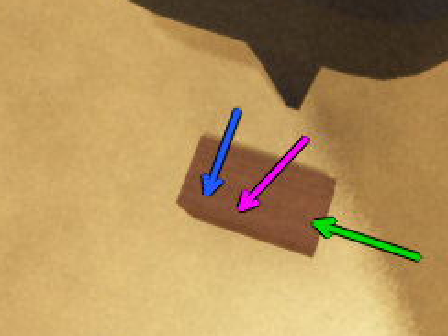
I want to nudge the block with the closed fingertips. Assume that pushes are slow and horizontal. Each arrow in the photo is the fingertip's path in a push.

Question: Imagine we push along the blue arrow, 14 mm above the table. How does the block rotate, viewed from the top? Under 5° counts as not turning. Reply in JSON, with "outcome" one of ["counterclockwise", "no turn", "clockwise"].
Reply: {"outcome": "counterclockwise"}

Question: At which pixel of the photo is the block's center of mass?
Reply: (260, 200)

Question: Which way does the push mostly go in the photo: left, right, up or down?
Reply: down
